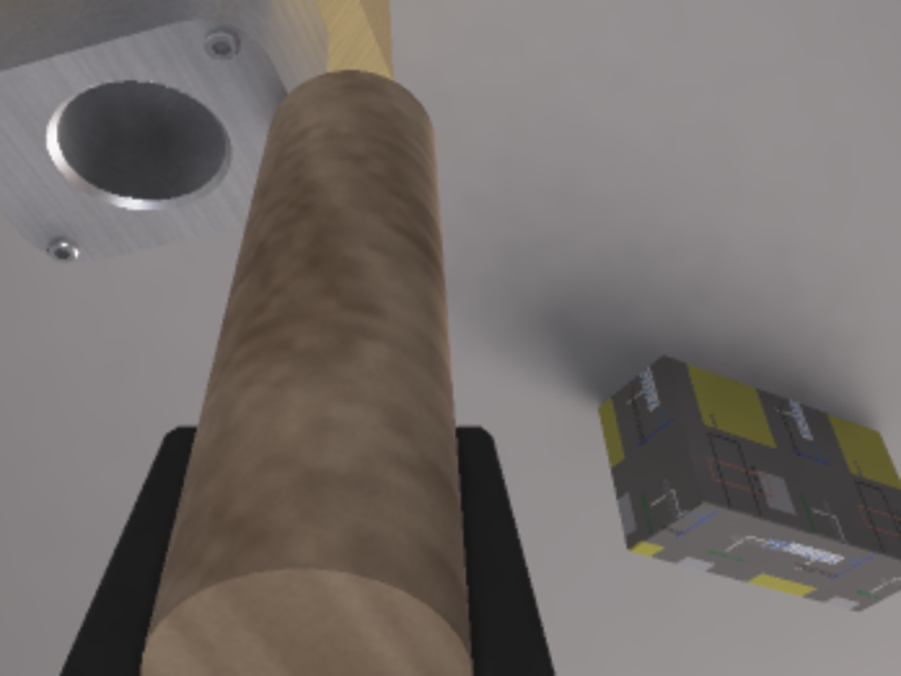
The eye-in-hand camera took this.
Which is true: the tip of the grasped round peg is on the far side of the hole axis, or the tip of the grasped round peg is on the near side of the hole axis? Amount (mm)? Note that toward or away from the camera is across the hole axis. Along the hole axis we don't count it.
Near side, 9 mm
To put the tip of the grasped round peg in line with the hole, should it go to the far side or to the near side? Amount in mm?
Far side, 9 mm
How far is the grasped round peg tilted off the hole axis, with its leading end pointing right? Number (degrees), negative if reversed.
4
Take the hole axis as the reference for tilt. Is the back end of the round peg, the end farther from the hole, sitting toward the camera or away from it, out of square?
Toward the camera
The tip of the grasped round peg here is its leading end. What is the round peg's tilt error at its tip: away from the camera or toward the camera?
The tip is off by 14° away from the camera.
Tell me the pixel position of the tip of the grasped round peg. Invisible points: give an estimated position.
(351, 146)
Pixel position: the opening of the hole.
(140, 148)
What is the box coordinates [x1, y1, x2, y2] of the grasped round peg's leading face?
[268, 70, 435, 216]
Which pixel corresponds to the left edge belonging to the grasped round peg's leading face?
(268, 134)
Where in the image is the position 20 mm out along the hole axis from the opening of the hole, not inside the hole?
(119, 242)
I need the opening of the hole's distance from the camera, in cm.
17.3 cm
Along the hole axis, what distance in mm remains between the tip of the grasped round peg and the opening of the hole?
4 mm
